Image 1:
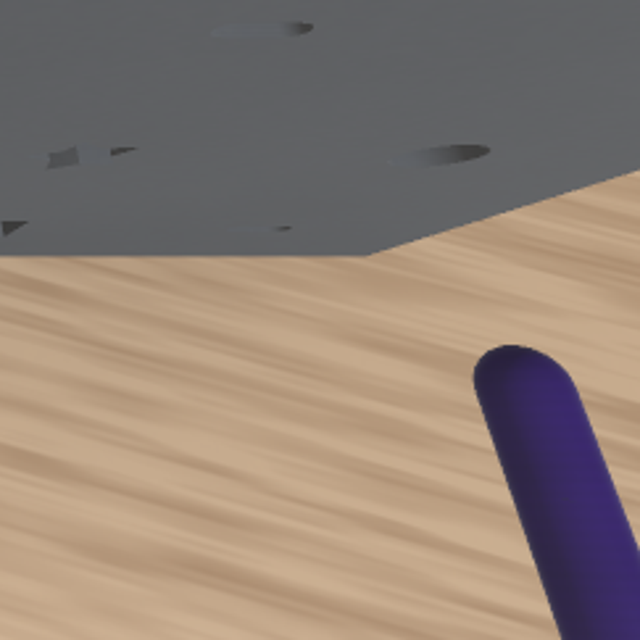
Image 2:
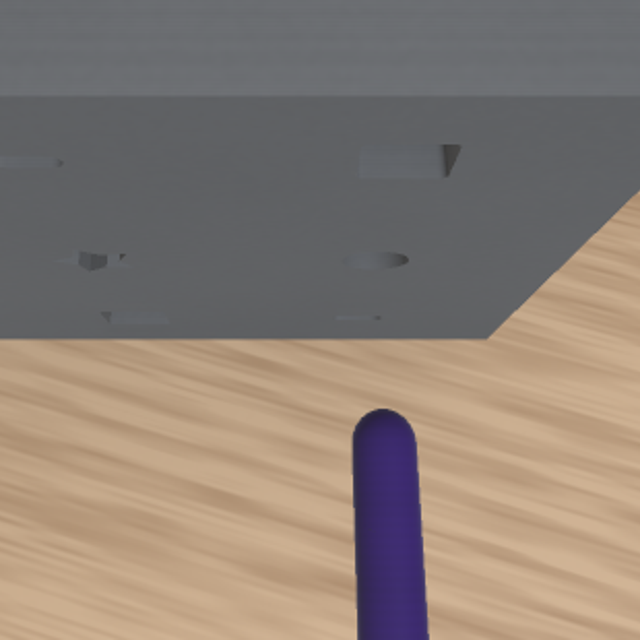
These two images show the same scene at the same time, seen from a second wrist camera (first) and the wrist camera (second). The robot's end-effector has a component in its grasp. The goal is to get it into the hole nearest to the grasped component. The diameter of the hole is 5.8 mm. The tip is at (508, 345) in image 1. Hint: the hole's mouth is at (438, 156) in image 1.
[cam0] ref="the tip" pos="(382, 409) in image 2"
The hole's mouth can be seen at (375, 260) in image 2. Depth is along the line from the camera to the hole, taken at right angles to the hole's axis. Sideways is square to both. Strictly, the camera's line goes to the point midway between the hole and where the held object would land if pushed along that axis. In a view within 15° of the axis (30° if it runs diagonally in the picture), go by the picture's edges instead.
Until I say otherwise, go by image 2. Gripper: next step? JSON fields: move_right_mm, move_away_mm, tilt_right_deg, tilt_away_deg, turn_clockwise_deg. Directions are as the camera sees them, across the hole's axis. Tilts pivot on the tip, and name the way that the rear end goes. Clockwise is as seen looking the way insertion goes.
{"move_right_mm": 0.0, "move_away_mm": 0.0, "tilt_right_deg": 0, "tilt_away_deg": 0, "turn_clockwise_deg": 0}
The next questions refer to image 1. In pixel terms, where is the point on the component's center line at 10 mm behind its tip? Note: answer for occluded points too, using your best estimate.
(577, 533)
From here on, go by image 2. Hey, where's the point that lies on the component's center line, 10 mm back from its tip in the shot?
(389, 556)
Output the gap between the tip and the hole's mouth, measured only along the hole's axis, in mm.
12 mm
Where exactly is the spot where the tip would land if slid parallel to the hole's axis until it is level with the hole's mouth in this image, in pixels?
(375, 260)
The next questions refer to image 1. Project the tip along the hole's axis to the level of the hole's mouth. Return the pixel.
(439, 156)
